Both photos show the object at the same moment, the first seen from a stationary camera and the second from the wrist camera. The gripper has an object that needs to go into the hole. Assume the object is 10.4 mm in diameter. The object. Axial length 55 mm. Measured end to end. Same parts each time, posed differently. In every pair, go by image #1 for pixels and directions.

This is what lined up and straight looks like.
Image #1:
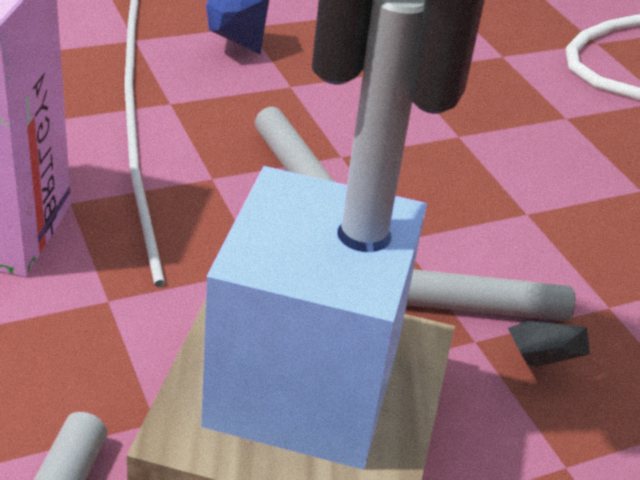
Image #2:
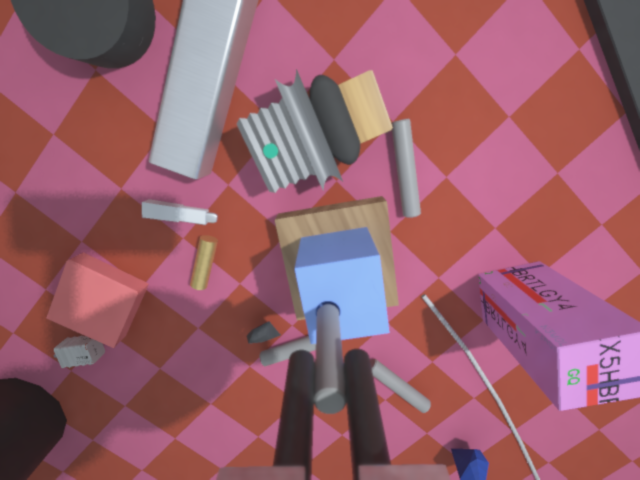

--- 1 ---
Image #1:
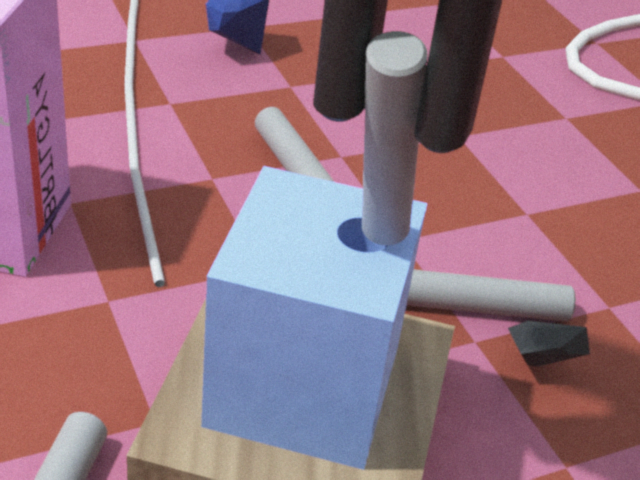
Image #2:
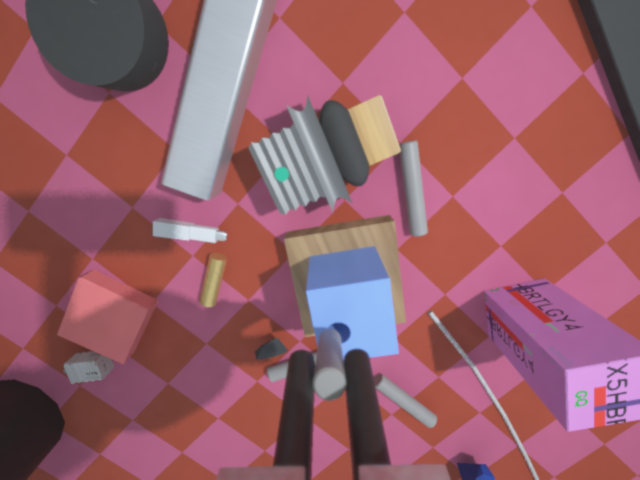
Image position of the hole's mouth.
[364, 234]
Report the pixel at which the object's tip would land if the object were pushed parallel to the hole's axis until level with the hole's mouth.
[384, 237]
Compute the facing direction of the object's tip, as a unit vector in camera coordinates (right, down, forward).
[0.02, 0.54, 0.84]
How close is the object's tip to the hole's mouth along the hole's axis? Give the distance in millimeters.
2.9 mm

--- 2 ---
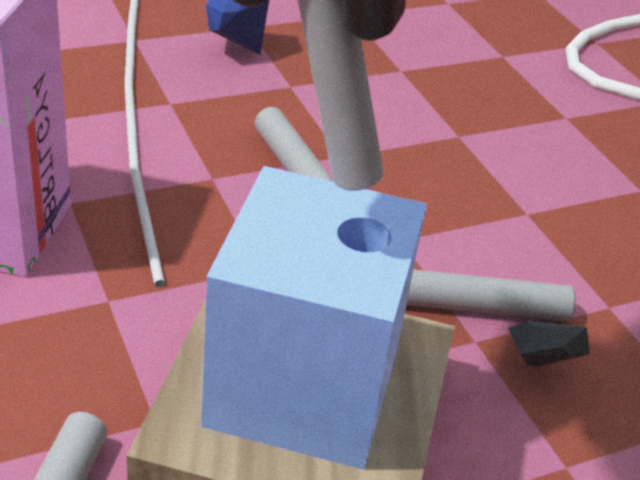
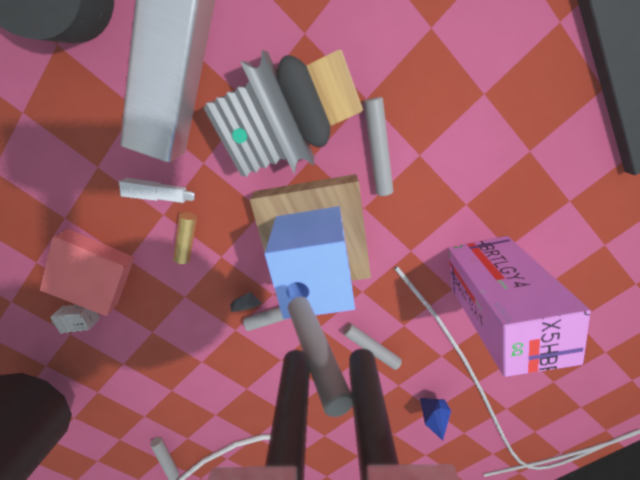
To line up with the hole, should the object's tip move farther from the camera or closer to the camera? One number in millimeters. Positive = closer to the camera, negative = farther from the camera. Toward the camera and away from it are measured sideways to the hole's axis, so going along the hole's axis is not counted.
-4.0
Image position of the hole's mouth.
[364, 234]
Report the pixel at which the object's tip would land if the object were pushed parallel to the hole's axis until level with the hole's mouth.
[349, 244]
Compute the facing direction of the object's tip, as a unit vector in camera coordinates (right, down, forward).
[0.18, 0.83, 0.52]
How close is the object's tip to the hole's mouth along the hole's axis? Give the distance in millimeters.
17.1 mm

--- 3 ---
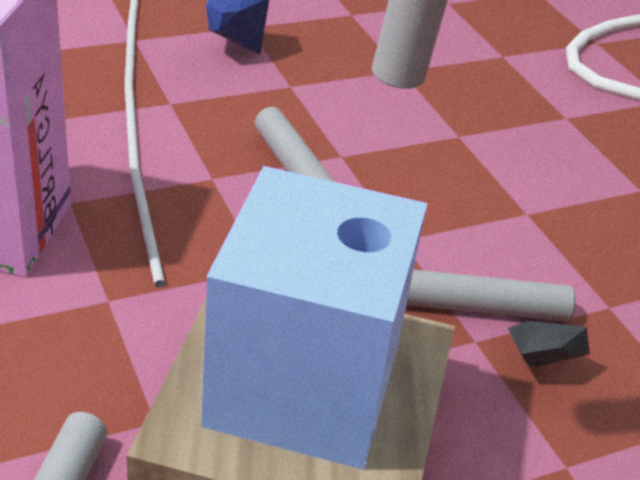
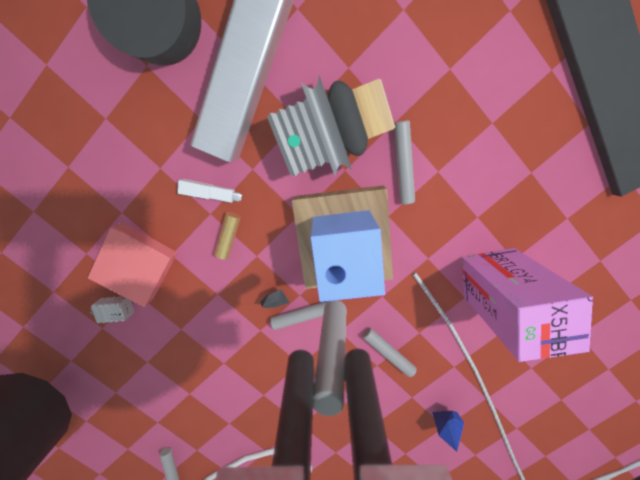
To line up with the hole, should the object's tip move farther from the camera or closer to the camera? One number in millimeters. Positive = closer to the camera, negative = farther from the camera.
-0.8
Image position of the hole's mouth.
[364, 234]
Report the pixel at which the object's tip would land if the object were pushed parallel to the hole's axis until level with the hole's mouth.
[370, 237]
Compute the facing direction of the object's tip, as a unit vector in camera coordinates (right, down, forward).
[-0.19, 0.78, 0.60]
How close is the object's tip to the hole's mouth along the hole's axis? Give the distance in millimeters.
40.1 mm
